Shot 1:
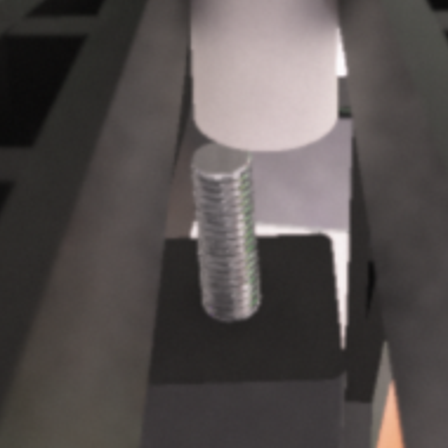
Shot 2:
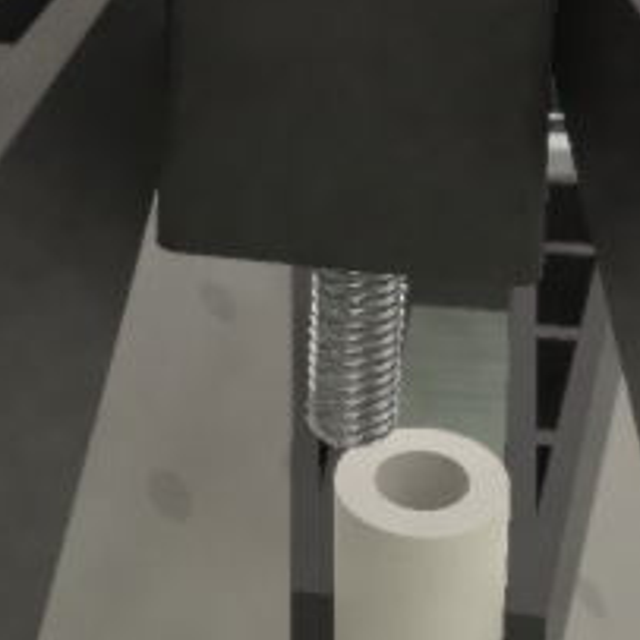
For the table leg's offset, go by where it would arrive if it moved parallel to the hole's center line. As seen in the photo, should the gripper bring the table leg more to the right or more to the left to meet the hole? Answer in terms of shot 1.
It should bring it more to the right.

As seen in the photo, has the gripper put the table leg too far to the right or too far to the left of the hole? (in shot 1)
It has put it too far to the left.

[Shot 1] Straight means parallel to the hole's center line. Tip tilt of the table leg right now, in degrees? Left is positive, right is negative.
+2°

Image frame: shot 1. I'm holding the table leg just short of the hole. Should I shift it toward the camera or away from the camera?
I should shift it toward the camera.

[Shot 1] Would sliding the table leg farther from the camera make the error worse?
Yes

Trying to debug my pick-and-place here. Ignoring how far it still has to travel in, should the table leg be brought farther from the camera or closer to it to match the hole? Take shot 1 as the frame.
Closer
